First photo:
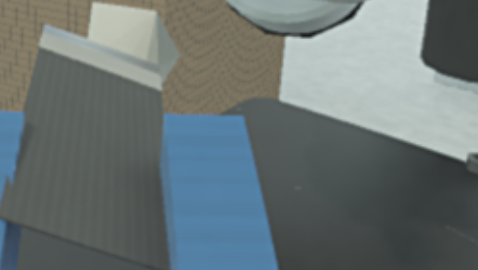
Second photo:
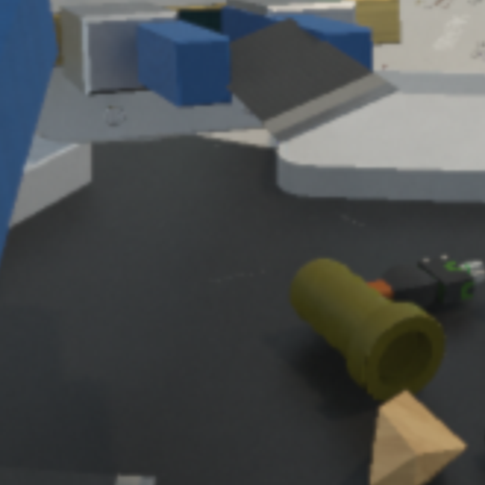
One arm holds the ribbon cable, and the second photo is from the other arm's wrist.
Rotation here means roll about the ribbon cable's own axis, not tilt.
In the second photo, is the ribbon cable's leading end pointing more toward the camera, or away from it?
toward

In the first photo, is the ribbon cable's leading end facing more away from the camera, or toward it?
away

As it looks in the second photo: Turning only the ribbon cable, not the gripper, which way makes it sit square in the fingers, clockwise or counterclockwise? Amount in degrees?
20° clockwise

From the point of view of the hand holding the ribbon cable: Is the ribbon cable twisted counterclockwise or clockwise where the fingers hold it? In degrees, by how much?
20° clockwise

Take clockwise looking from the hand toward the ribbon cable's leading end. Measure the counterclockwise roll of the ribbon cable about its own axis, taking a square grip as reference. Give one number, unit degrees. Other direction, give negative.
-20
